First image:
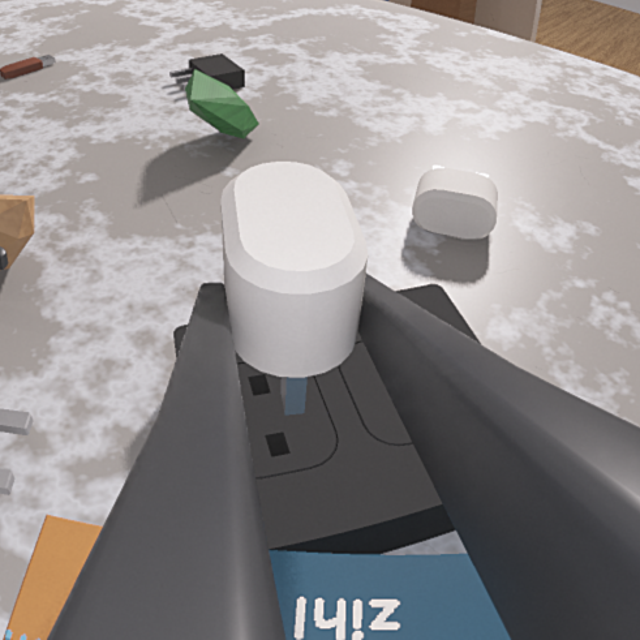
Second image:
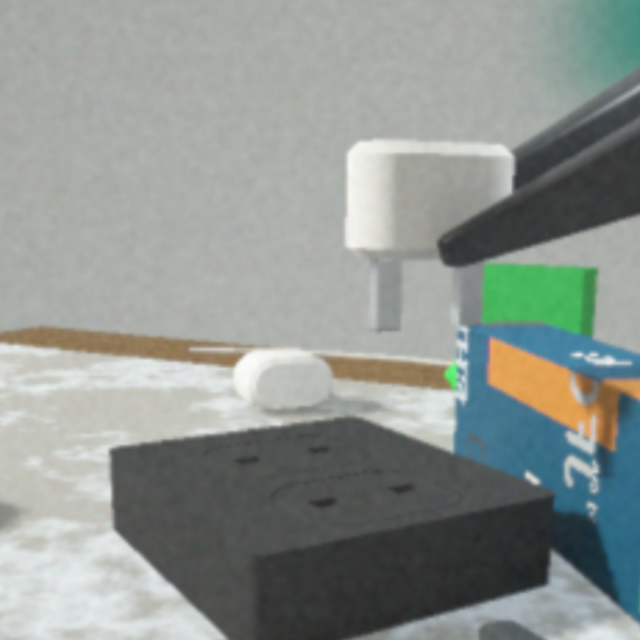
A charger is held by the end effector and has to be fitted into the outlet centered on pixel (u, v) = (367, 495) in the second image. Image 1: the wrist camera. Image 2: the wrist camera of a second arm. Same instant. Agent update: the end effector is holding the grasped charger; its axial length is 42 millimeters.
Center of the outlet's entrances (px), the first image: (267, 413)
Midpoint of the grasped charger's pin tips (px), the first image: (285, 365)
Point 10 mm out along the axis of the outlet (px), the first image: (268, 392)
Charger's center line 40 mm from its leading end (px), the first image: (290, 218)
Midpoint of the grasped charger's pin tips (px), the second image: (426, 328)
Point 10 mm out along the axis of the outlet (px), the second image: (367, 454)
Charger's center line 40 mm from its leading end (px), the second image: (431, 153)
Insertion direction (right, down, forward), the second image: [-0.01, 0.97, 0.23]
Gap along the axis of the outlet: 39.0 mm
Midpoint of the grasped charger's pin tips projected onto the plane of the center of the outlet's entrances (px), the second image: (421, 485)
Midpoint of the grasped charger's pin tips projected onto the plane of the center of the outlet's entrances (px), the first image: (281, 458)

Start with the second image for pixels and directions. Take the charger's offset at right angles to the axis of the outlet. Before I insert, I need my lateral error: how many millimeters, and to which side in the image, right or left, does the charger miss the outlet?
13.2 mm, right

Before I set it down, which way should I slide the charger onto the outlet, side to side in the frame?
Left

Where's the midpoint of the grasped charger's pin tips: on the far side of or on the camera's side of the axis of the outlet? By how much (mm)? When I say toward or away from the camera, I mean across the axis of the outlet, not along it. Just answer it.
Far side, 8.8 mm

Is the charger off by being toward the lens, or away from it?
Away from the lens, 8.8 mm.

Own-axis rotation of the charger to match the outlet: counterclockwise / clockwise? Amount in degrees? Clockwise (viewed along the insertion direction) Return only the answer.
Counterclockwise, 7 degrees

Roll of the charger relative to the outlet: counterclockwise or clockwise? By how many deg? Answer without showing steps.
Clockwise, 7 degrees

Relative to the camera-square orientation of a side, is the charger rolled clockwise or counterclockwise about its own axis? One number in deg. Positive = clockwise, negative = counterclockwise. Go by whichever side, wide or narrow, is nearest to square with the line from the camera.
-29

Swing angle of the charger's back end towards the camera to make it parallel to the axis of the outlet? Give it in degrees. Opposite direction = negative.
0

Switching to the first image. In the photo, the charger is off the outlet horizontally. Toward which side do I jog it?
The left side
